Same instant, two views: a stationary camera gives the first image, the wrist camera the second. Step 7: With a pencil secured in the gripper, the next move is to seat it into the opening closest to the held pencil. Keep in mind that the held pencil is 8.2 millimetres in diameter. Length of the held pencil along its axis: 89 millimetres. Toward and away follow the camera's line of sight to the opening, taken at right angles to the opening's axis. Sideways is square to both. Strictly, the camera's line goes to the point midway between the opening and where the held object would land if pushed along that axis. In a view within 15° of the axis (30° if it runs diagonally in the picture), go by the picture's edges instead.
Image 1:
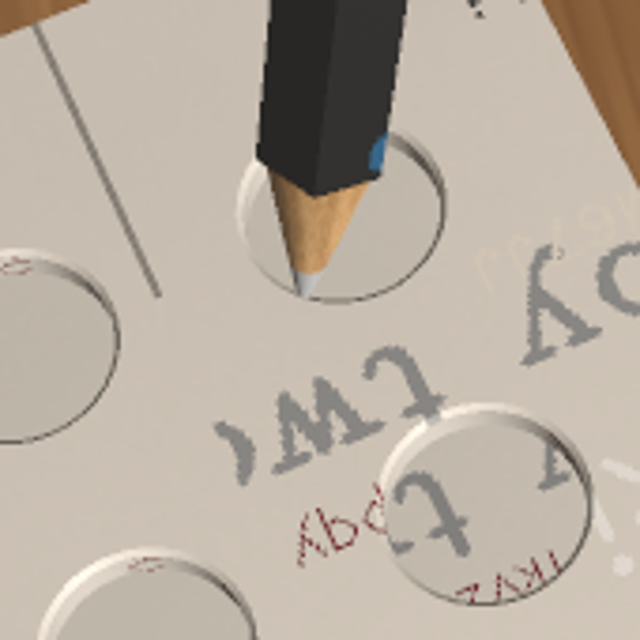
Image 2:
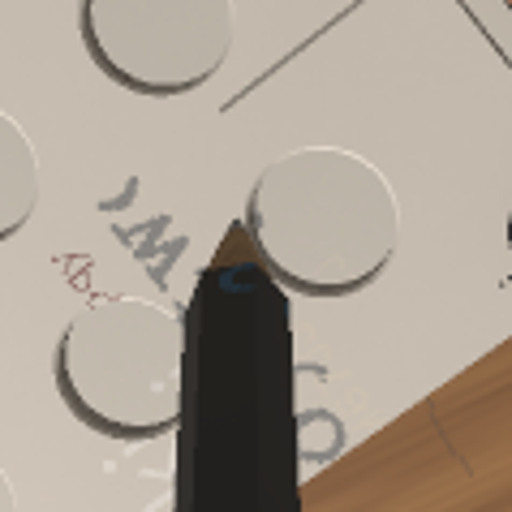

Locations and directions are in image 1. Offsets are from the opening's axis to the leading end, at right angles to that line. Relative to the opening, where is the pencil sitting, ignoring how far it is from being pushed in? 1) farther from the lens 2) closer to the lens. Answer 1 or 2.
2

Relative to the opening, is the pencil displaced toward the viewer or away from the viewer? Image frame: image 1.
Toward the viewer

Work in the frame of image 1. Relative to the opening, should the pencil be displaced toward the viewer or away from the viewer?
Away from the viewer

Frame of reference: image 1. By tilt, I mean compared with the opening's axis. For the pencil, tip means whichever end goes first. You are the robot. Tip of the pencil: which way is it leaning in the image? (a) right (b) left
b

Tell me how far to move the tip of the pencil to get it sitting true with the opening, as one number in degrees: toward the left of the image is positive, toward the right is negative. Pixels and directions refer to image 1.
-11°

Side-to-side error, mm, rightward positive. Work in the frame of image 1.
-3.5 mm

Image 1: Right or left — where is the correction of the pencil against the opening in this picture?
Right

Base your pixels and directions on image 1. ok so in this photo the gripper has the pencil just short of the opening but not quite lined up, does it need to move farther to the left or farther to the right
farther to the right

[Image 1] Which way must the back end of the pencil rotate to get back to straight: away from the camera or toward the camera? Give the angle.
Toward the camera, 5°
